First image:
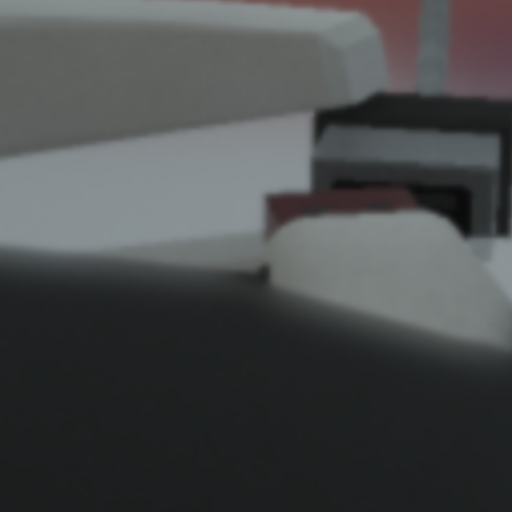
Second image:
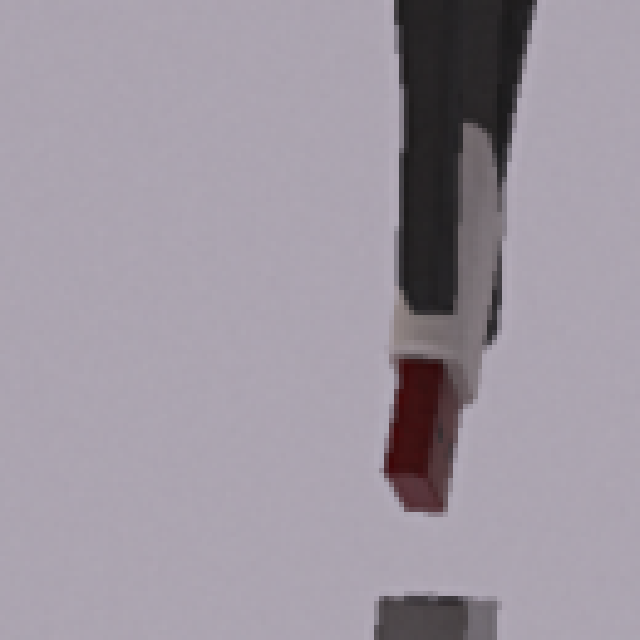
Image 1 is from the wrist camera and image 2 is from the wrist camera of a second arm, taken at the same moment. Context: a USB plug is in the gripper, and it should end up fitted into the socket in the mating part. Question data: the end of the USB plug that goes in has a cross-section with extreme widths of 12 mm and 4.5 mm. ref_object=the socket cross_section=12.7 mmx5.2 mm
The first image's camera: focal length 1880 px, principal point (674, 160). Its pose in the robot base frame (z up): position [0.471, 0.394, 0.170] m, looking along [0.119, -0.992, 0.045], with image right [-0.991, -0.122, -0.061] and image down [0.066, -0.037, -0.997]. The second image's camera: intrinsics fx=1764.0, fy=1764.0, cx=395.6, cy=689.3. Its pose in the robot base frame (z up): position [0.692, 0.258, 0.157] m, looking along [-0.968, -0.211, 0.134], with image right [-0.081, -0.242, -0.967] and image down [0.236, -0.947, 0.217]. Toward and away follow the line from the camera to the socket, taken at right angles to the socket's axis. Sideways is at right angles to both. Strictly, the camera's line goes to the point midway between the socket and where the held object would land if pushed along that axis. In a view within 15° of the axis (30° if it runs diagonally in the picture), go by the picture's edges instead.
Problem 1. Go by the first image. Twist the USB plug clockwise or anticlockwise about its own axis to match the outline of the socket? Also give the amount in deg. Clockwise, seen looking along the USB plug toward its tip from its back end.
Clockwise, 1 deg
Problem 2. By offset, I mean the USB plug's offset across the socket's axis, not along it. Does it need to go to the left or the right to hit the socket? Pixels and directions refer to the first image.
right
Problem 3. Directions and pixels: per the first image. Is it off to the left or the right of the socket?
left
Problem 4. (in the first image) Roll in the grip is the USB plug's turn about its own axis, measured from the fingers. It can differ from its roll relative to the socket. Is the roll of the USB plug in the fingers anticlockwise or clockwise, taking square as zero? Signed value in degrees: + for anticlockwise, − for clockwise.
0
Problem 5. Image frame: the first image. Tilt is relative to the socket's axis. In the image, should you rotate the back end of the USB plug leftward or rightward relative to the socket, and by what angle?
Leftward, 17°
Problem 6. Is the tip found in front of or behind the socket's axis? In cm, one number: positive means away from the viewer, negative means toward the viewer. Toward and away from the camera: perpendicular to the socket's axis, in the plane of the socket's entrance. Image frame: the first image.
-0.05
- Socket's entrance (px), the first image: (401, 211)
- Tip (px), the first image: (335, 214)
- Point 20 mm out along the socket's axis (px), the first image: (379, 276)
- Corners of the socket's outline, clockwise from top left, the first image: (330, 179), (473, 187), (470, 242), (329, 235)
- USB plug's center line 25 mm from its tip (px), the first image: (396, 315)
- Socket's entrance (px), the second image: (440, 597)
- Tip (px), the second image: (414, 494)
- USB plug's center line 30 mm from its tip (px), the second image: (457, 215)
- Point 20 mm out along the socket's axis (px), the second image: (452, 398)
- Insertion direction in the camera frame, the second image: [-0.06, 0.99, 0.09]
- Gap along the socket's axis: 1.01 cm
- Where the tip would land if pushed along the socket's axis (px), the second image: (408, 596)
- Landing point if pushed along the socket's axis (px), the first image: (348, 185)
